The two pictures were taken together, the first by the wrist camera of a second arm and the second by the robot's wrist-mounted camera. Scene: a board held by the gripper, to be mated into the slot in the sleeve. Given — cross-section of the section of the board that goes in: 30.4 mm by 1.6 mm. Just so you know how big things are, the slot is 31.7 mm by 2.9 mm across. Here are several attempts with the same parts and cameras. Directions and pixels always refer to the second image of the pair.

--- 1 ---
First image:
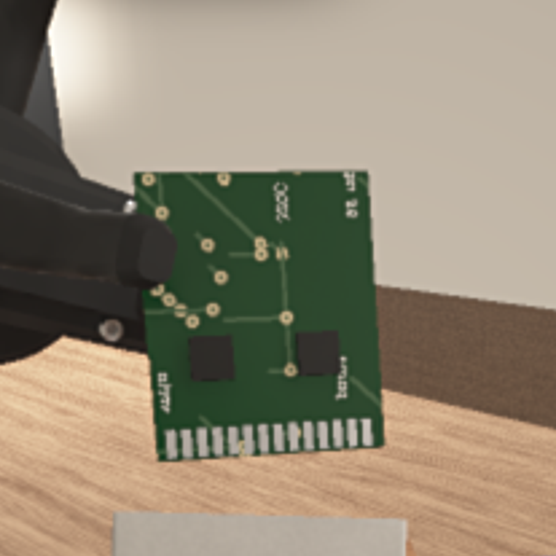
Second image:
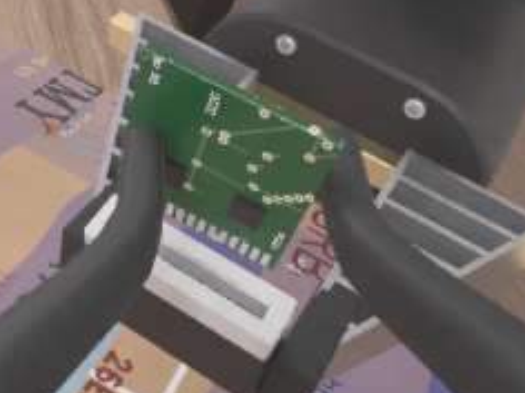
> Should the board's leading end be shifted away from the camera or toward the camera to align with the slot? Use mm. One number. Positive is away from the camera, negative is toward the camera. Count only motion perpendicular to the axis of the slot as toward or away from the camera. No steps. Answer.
-3.3
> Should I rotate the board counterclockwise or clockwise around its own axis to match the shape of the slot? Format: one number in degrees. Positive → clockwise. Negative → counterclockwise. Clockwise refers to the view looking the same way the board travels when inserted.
6
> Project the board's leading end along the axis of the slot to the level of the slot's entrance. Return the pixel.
[191, 248]
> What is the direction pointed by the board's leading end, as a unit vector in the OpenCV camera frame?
[-0.18, 0.58, 0.79]

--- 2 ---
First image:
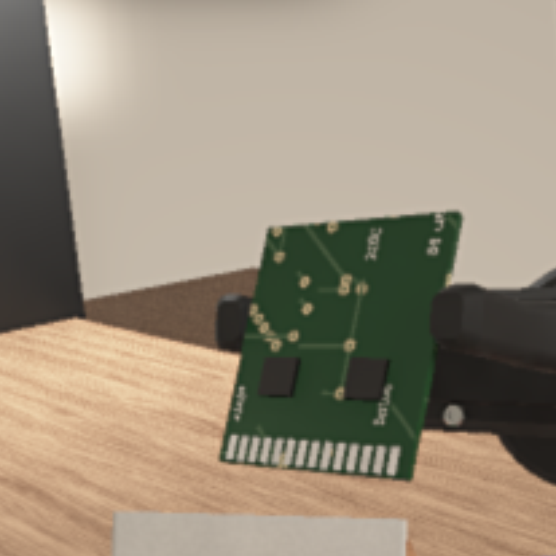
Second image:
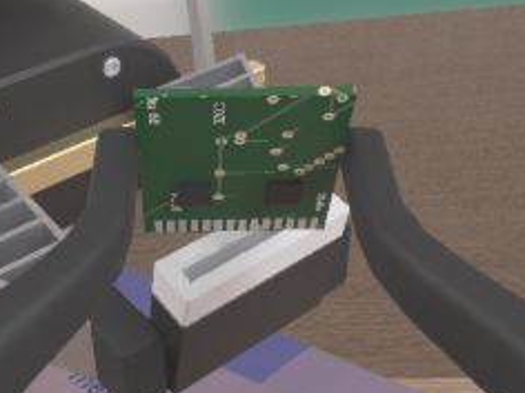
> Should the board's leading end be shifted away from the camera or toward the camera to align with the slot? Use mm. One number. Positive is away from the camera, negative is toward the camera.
5.0
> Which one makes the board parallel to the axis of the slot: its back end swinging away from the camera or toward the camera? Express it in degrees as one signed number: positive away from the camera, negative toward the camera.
11
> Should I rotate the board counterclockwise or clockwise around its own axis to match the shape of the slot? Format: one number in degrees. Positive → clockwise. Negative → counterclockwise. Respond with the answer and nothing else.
-36
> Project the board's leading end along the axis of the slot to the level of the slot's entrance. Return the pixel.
[230, 251]
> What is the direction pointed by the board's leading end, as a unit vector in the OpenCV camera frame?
[0.00, 0.60, 0.80]

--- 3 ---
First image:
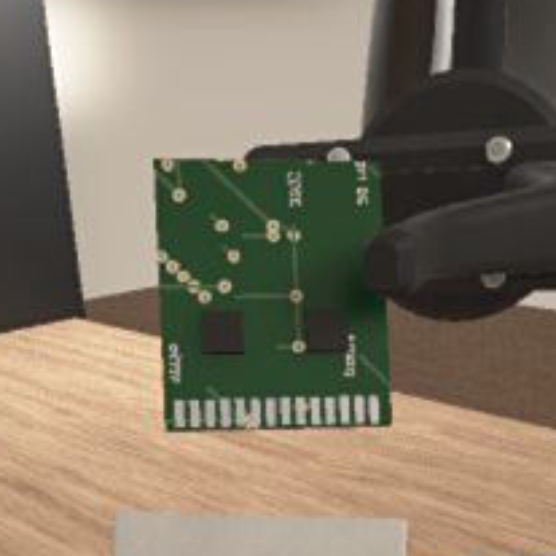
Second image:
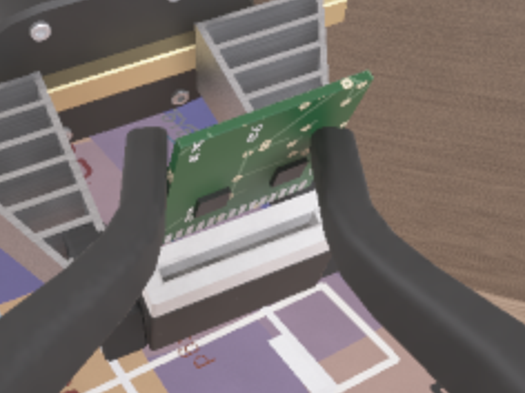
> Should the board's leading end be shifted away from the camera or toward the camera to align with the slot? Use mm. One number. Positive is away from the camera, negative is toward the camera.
-0.2
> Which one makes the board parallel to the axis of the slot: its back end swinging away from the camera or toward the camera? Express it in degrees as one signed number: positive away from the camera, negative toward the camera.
0
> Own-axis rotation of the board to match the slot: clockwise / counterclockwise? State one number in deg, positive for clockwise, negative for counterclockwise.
3
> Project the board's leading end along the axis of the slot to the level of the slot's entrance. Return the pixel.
[225, 239]
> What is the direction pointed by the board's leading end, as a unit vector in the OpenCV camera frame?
[-0.14, 0.47, 0.87]

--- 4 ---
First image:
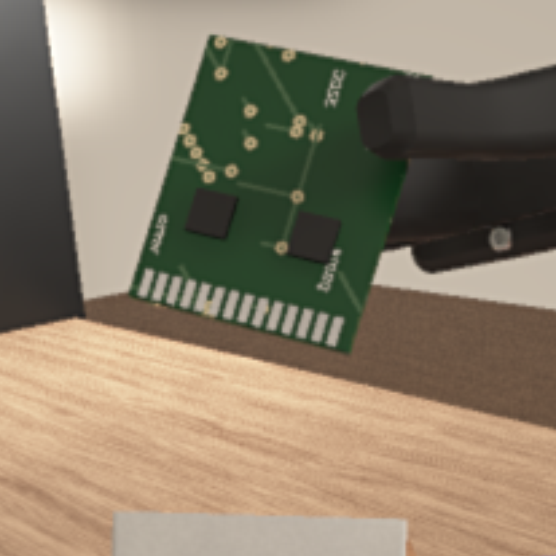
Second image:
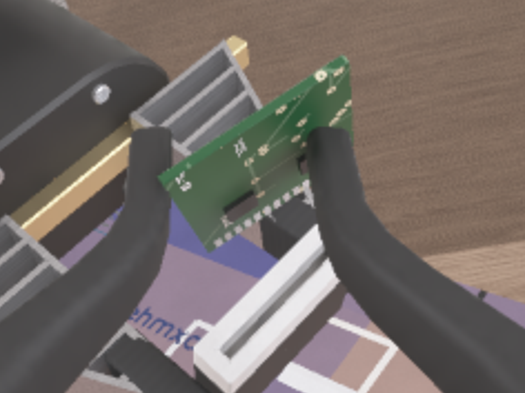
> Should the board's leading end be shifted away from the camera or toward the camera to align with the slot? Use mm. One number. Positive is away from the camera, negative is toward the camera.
-6.5
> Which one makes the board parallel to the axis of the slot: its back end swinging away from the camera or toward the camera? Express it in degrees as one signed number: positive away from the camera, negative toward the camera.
14
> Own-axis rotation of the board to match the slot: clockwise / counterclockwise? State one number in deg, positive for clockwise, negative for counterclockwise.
-15
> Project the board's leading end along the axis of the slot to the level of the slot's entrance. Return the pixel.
[270, 263]
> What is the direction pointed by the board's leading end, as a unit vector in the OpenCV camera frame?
[0.19, 0.38, 0.91]
